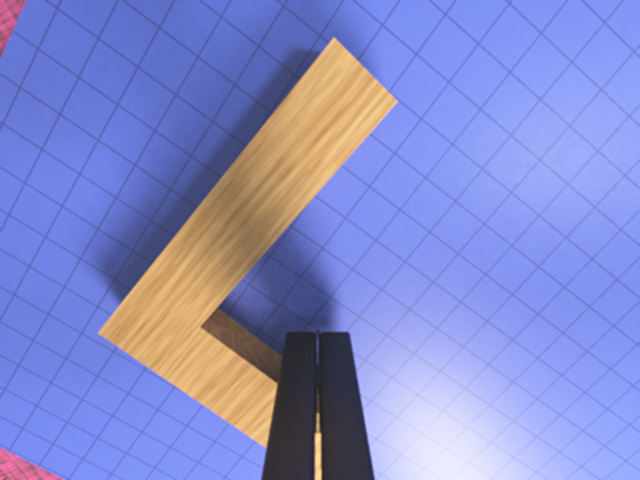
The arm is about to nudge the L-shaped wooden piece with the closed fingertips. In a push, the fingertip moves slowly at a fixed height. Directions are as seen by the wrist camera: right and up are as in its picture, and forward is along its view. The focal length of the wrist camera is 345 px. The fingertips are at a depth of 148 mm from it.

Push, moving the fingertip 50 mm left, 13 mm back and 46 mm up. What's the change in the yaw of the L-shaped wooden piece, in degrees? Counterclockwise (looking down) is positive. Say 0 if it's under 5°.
0
